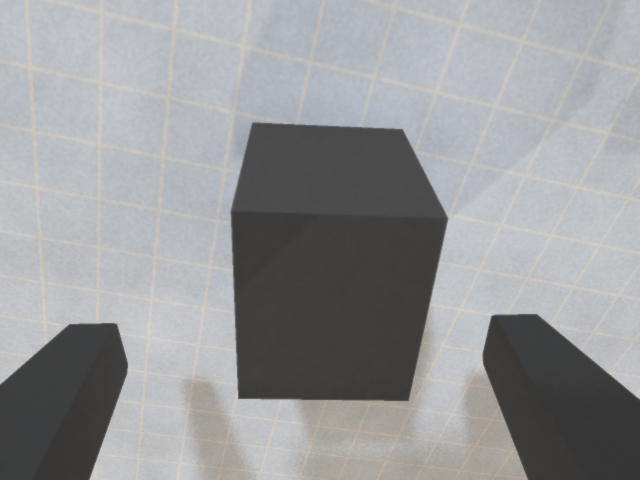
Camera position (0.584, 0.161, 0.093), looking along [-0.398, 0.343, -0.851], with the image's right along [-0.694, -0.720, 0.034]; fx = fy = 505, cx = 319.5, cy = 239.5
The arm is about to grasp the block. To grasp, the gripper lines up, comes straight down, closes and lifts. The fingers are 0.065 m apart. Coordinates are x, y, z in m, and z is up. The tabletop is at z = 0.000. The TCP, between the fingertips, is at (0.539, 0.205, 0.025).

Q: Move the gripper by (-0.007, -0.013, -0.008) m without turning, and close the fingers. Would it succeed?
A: Yes

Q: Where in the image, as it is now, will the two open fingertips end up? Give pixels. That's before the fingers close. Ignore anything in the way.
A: (208, 298) and (550, 291)

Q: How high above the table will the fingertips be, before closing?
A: 0.017 m

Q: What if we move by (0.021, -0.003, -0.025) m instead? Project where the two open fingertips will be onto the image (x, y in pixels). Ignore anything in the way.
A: (80, 196) and (403, 191)

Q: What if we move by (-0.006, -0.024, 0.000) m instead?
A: (238, 286) and (623, 279)
